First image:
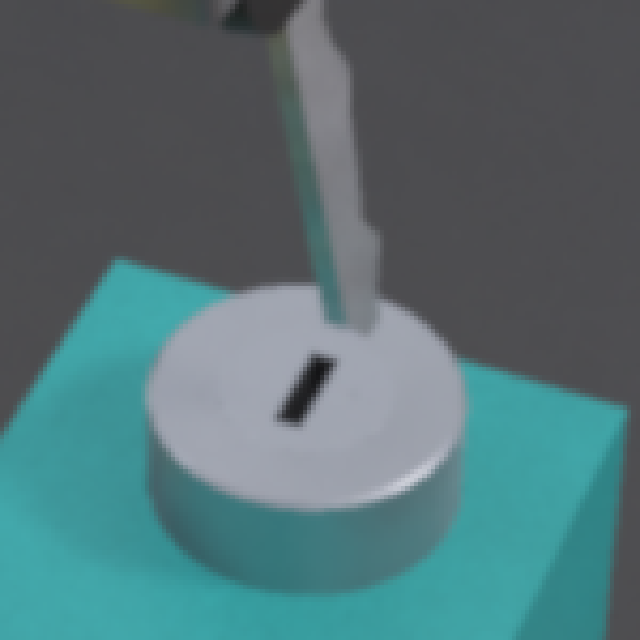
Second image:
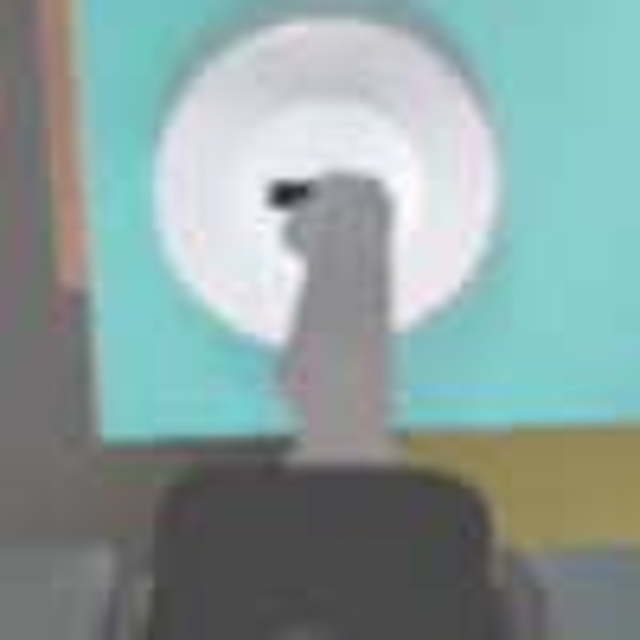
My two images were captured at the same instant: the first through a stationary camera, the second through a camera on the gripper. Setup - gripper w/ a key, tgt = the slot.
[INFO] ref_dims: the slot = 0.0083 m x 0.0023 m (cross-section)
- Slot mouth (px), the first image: (306, 390)
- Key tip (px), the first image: (363, 326)
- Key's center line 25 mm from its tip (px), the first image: (309, 56)
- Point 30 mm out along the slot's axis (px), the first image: (314, 103)
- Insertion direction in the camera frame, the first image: [0.06, 0.75, 0.66]
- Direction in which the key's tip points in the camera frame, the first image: [0.23, 0.83, 0.51]
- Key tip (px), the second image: (336, 179)
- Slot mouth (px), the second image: (324, 193)
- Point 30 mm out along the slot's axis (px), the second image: (340, 378)
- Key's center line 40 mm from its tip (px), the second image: (321, 587)
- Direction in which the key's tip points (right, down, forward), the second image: [0.10, -0.70, 0.71]
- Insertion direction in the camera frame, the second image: [0.06, -0.52, 0.85]
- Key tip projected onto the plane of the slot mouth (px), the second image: (331, 130)
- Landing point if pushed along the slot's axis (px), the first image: (359, 412)
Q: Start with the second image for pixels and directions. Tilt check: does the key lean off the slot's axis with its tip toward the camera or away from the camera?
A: Toward
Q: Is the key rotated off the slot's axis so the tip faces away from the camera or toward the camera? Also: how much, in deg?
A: Toward, 13°
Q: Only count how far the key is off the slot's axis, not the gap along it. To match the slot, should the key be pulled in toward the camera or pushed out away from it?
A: Pushed out
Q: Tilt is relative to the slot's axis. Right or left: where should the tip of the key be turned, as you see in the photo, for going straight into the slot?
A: left
